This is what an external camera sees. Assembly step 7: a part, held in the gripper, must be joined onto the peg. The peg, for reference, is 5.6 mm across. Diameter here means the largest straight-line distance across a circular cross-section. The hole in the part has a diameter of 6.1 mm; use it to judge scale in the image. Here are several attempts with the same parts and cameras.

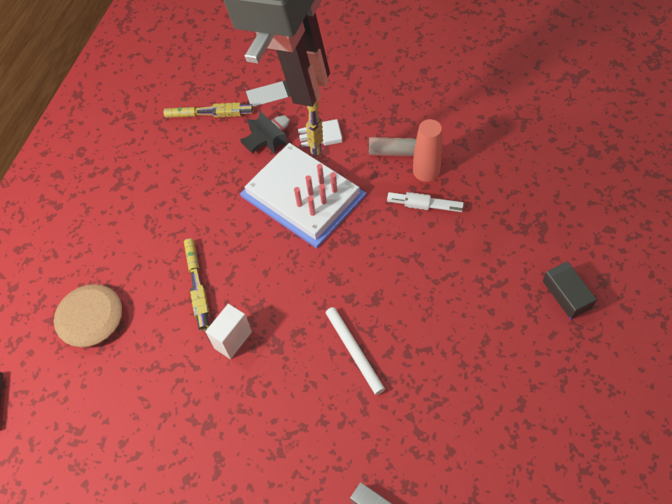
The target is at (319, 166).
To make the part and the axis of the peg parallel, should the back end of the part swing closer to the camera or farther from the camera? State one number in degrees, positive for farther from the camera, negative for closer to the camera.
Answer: 0
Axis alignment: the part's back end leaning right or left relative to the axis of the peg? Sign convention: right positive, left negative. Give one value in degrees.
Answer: +2
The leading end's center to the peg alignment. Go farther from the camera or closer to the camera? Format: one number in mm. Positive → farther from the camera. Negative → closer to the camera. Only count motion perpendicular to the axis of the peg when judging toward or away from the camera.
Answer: +0.4
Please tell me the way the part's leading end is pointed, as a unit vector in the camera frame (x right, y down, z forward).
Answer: [0.02, 0.49, 0.87]

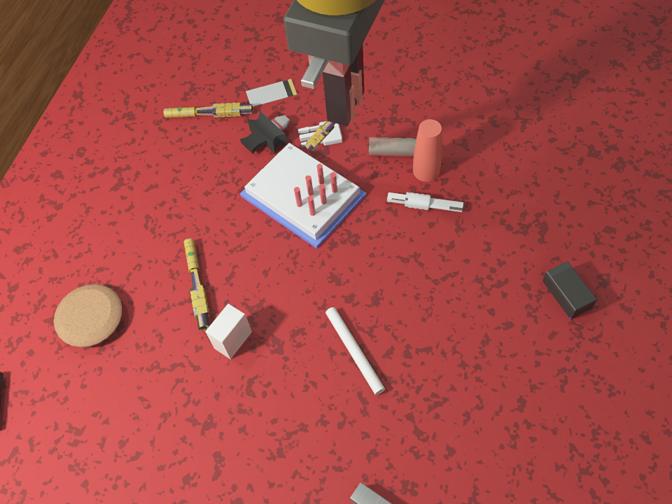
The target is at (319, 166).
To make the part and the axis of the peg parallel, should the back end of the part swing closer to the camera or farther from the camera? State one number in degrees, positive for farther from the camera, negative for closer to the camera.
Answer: +17
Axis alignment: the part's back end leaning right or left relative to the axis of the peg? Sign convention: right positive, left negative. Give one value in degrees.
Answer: +23
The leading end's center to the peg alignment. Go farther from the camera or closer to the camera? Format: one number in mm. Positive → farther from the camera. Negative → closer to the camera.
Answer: -4.5
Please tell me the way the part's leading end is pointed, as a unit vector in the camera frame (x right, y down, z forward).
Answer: [-0.38, 0.25, 0.89]

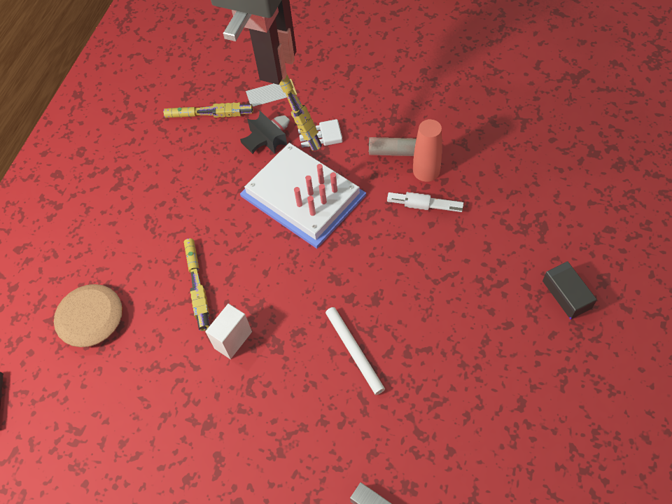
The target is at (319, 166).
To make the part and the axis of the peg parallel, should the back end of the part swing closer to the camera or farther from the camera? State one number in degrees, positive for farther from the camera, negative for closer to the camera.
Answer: -26
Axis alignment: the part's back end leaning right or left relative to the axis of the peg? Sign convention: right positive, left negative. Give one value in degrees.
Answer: -17
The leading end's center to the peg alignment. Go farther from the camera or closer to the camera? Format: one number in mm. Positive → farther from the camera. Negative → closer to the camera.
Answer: -0.1
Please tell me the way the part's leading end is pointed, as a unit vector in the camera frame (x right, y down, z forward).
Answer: [0.39, 0.74, 0.54]

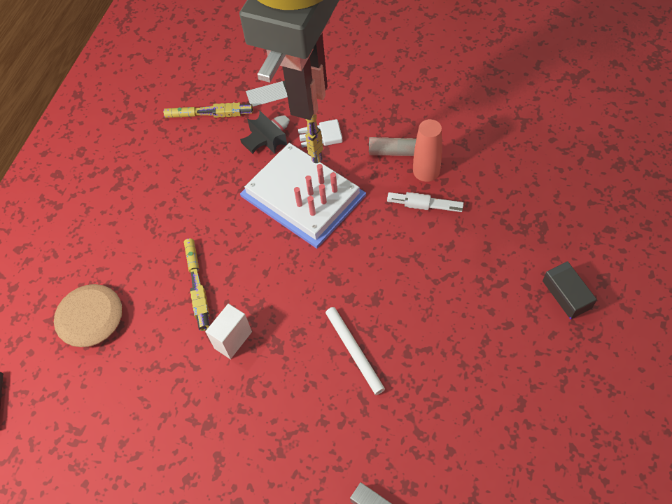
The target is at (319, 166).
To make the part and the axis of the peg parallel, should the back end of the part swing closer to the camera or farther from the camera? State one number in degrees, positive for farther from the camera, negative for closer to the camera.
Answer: +2
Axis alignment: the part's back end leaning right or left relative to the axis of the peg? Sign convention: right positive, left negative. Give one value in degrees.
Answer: 0
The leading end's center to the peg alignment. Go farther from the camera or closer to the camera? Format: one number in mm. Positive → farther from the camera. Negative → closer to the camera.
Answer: +0.8
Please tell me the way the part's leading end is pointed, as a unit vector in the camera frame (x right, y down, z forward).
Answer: [0.06, 0.47, 0.88]

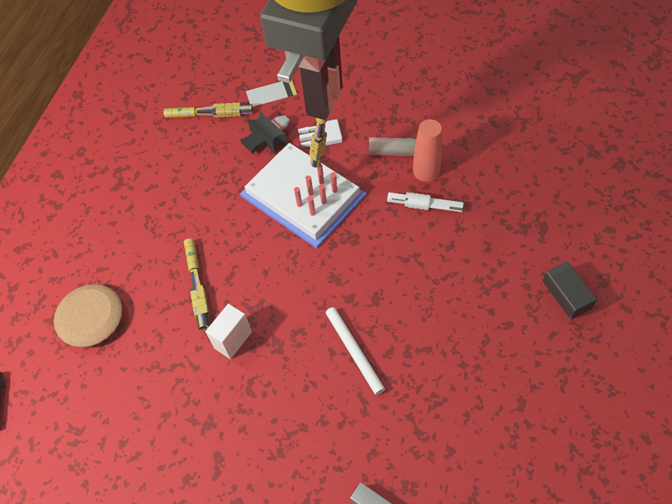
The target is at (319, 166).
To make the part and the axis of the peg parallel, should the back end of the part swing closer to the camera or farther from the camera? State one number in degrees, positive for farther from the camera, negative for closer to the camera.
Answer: -1
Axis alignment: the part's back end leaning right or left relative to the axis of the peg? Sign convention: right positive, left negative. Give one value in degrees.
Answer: +10
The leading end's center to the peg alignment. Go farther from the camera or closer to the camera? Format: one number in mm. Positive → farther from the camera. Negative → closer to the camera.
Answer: -0.6
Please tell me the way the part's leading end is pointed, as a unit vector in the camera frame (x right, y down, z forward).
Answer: [-0.11, 0.52, 0.84]

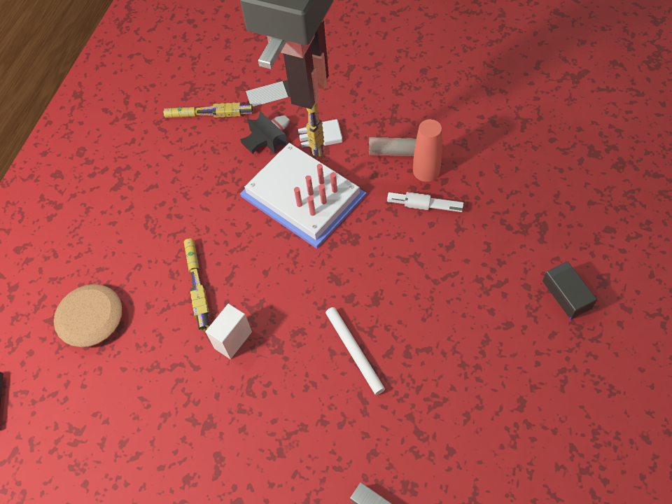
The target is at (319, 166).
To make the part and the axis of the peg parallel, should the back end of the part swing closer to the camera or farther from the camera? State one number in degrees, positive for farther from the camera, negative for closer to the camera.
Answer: 0
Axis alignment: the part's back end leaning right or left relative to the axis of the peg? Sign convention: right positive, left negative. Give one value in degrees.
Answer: 0
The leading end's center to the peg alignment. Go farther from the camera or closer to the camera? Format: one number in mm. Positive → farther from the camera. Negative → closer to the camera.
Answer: 0.0
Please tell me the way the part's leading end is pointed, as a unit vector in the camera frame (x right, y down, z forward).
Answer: [0.06, 0.49, 0.87]

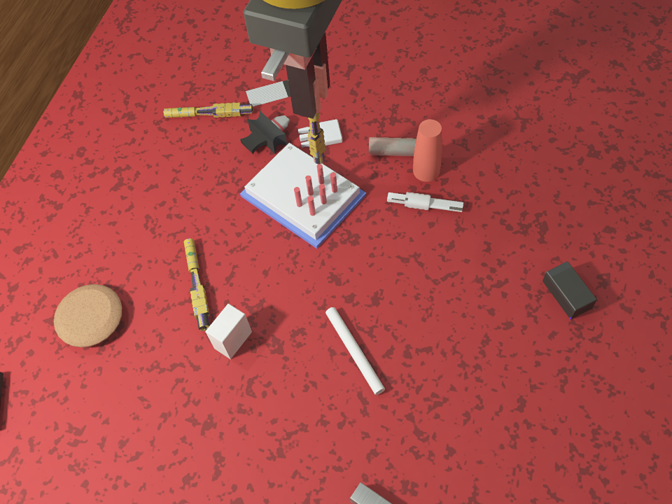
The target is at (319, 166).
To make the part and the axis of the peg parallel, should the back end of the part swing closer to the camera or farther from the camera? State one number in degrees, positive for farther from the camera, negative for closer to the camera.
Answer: 0
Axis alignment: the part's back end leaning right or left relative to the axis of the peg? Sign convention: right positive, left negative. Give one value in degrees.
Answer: 0
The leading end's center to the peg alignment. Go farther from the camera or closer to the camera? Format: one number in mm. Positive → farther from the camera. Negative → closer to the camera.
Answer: +1.8
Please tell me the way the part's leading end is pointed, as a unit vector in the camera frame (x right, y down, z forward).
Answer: [0.06, 0.49, 0.87]
